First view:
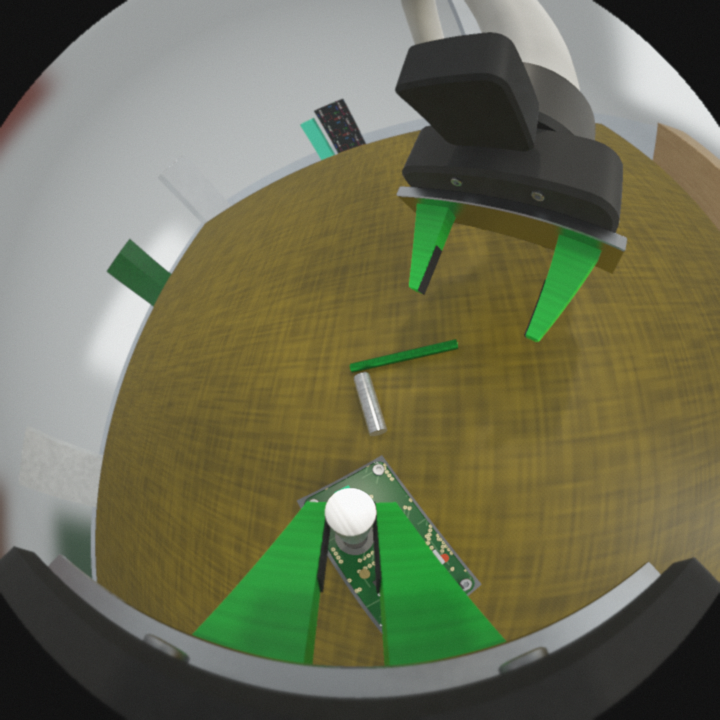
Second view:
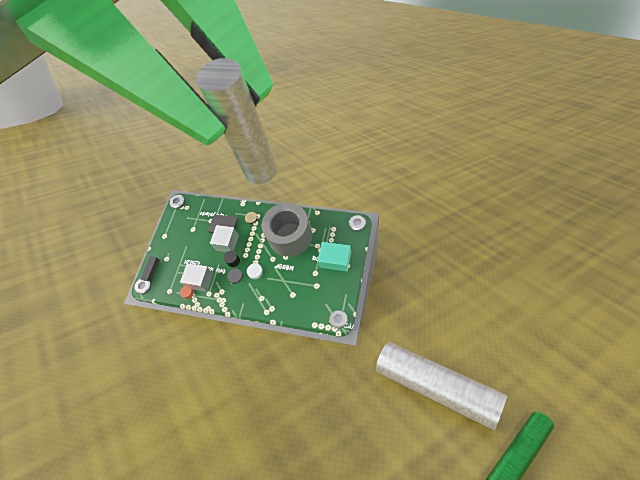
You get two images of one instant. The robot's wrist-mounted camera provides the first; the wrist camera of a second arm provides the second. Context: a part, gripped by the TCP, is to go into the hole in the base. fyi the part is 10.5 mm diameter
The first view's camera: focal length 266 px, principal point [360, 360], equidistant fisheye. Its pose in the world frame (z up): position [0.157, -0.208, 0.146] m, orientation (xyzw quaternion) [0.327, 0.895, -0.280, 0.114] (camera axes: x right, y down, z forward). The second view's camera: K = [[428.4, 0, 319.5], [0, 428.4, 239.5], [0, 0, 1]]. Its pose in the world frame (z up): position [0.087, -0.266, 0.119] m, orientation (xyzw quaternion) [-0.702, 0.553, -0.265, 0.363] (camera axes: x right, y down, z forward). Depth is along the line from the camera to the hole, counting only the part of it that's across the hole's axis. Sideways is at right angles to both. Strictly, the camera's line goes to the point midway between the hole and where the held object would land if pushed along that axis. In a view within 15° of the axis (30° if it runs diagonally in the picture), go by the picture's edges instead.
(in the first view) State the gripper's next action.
It's lined up and straight, so slide it straight in.
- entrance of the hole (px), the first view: [354, 536]
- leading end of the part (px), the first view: [353, 529]
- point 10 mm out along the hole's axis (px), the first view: [354, 534]
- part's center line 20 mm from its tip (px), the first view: [352, 522]
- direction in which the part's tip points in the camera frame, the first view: [-0.01, 0.68, 0.74]
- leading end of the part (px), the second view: [261, 170]
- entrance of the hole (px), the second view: [284, 222]
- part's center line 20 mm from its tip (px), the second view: [241, 125]
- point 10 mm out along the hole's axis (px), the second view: [278, 209]
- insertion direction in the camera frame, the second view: [0.14, 0.45, 0.88]
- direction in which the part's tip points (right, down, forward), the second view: [0.14, 0.44, 0.88]
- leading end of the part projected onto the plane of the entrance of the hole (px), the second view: [284, 222]
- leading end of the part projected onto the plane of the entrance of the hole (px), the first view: [354, 536]
